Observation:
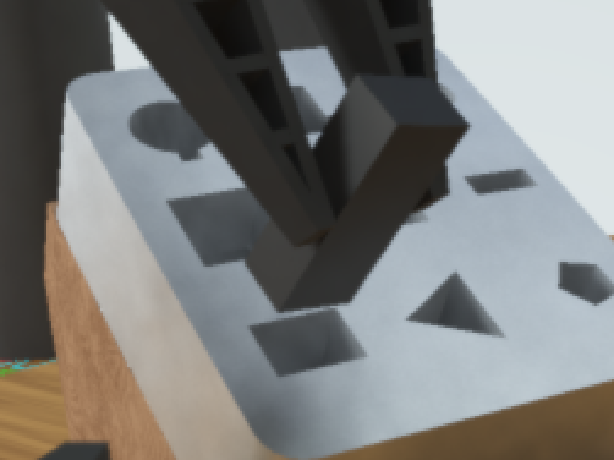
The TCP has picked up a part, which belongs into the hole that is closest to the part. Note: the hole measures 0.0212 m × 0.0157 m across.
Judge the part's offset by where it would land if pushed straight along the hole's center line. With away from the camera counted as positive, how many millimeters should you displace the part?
3.2 mm
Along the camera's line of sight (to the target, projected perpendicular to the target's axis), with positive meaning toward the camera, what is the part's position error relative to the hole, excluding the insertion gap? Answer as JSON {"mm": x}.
{"mm": 3.2}
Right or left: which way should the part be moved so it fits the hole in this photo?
right
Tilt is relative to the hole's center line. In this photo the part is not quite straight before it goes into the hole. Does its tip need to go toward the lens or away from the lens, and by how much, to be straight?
Away from the lens, 3°
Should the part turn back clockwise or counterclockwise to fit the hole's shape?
clockwise
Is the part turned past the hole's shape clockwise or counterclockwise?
counterclockwise
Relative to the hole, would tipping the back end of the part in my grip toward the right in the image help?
No
